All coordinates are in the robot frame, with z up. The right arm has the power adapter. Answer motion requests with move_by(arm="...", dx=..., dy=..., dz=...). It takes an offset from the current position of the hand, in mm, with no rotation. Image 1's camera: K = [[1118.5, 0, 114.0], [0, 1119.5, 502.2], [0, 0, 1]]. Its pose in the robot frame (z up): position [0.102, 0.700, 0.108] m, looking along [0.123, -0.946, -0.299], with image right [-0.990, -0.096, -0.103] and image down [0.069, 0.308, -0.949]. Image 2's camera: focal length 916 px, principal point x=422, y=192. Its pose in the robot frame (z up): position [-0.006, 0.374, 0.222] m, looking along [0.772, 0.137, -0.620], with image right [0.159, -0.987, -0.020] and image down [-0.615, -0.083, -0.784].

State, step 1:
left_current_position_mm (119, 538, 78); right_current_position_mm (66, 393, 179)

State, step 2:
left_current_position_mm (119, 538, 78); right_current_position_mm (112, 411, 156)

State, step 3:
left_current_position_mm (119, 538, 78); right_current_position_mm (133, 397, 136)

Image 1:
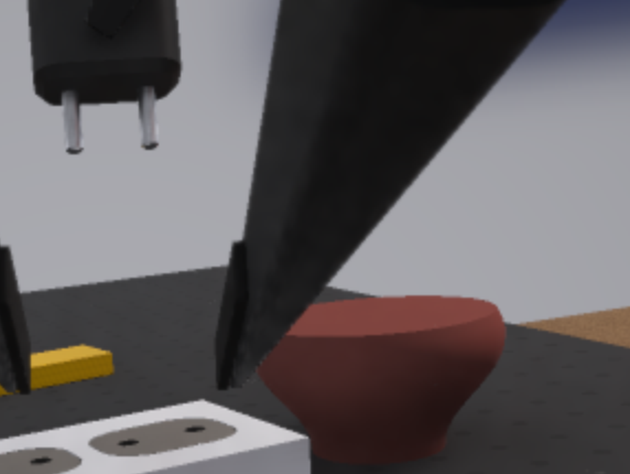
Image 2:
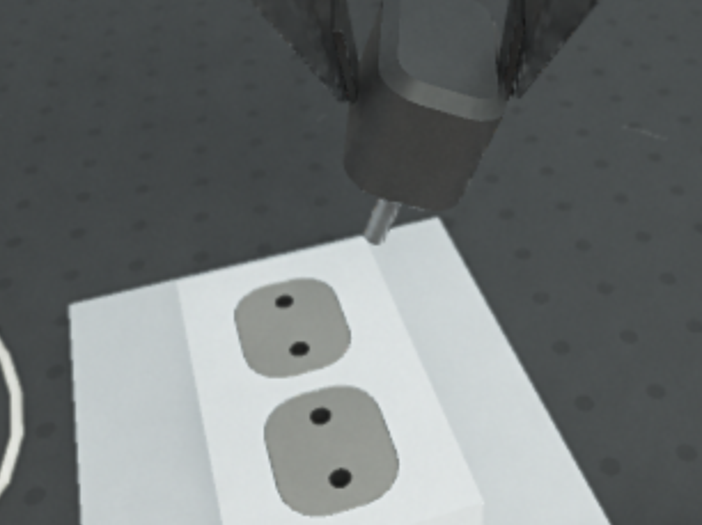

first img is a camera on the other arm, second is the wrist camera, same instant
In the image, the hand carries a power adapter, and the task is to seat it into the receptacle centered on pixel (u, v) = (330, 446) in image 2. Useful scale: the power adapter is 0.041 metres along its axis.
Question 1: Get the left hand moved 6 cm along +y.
move_by(arm="left", dx=0, dy=60, dz=0)
